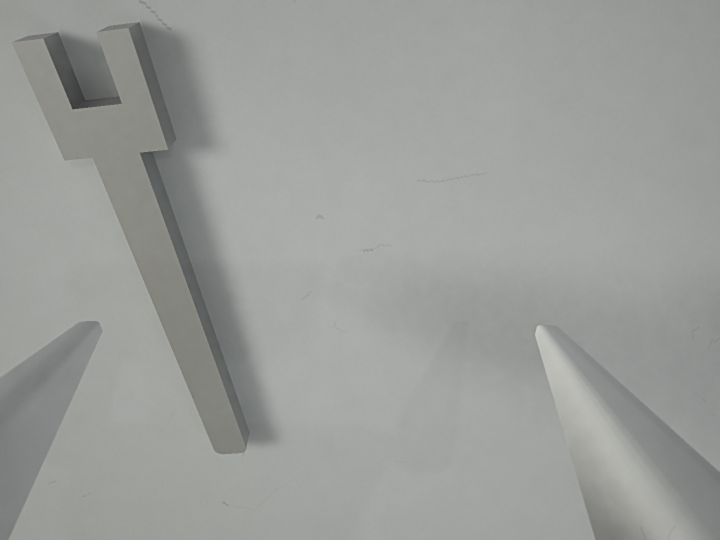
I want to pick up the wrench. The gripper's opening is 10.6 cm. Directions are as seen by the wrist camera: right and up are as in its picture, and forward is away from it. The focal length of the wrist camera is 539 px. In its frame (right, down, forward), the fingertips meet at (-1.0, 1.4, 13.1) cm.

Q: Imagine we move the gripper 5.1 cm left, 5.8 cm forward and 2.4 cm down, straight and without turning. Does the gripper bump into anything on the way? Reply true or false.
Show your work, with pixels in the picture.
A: Path of the gripper's tip: (318, 329) to (187, 379)
Height above the table: 4.5 cm to 1.1 cm
Nothing is in the way.
Answer: false

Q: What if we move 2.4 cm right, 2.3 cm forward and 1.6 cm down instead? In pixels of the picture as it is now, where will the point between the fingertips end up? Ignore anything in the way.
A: (409, 376)

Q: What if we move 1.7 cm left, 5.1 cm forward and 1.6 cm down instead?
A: (279, 359)

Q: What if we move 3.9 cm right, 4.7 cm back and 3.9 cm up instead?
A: (546, 114)

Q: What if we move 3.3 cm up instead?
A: (318, 195)

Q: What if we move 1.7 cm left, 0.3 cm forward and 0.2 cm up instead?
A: (249, 321)

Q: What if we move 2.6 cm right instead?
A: (423, 329)

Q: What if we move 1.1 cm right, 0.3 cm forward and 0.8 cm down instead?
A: (365, 358)
